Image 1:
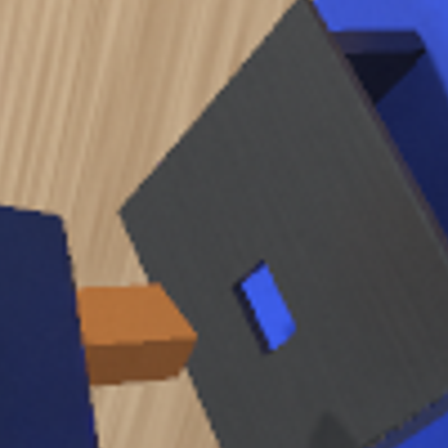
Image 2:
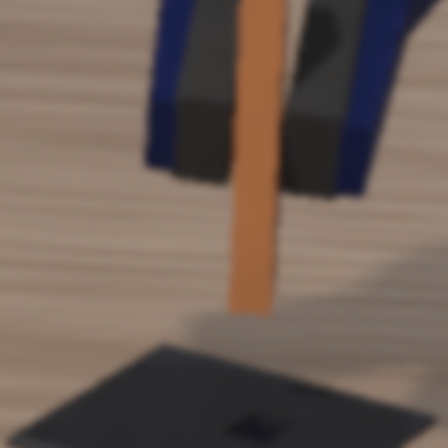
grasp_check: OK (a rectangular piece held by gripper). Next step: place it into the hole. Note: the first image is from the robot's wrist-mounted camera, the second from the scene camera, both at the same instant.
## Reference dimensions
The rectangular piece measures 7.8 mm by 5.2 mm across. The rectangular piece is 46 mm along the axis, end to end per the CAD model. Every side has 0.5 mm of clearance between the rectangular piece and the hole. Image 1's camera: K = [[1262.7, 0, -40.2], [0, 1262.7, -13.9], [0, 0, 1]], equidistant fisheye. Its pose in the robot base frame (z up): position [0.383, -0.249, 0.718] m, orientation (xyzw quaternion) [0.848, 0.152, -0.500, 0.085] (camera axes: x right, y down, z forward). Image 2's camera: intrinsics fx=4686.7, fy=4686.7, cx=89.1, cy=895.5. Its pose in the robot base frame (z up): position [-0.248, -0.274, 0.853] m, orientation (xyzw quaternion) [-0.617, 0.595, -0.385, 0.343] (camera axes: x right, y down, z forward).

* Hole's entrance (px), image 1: (263,308)
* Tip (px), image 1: (168,330)
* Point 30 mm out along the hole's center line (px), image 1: (18,352)
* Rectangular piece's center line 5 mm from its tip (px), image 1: (124,334)
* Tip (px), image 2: (252,300)
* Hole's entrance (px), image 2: (259,427)
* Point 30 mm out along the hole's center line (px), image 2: (280,202)
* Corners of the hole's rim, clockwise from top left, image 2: (222,432), (253,411), (296,423), (265,444)
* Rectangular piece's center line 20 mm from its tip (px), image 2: (258,153)
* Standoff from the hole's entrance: 15.7 mm
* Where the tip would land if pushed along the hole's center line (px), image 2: (241,416)
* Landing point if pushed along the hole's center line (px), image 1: (288,307)
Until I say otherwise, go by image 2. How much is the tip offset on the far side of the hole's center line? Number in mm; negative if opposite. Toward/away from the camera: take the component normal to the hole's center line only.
3.1
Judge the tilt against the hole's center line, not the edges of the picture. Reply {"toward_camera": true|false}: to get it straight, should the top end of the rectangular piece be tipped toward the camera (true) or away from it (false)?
{"toward_camera": false}
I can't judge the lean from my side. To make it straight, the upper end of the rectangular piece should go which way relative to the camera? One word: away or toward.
away
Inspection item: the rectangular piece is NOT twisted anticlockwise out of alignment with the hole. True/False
False
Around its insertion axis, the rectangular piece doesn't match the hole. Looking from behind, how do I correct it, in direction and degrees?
Clockwise by 22°
